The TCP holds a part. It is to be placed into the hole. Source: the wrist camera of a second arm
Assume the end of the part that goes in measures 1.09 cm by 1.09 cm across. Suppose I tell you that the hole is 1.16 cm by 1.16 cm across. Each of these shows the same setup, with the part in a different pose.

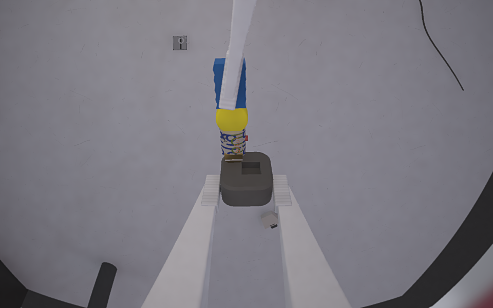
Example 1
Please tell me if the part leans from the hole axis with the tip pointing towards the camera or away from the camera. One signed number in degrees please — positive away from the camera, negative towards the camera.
+6
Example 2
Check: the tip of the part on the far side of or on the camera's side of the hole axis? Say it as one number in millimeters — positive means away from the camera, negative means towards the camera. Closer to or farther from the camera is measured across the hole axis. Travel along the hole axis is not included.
+8.2
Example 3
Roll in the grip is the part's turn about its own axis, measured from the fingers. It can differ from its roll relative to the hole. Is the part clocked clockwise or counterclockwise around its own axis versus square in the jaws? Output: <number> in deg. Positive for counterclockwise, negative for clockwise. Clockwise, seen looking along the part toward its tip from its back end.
0
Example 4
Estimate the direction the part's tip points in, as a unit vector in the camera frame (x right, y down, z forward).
[0.00, 0.72, 0.69]

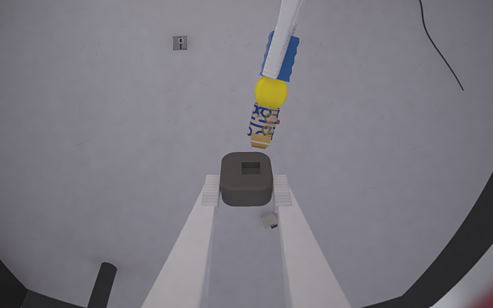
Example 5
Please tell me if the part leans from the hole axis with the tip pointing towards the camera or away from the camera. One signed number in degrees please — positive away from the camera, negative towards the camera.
-17
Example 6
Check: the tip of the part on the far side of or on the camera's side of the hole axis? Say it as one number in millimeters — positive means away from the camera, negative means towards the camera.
+3.3
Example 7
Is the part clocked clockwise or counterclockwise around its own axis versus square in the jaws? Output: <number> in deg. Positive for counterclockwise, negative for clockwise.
+18
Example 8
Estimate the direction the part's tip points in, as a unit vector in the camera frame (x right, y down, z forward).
[-0.22, 0.91, 0.36]

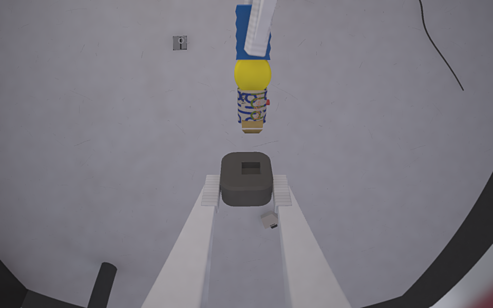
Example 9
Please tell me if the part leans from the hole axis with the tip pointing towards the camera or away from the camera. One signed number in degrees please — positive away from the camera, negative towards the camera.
0
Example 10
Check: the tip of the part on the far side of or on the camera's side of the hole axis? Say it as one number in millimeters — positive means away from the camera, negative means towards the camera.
+0.1
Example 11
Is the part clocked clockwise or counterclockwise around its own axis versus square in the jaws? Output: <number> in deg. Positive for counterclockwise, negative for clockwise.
-10
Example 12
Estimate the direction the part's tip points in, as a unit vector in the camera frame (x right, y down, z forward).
[0.00, 0.79, 0.62]
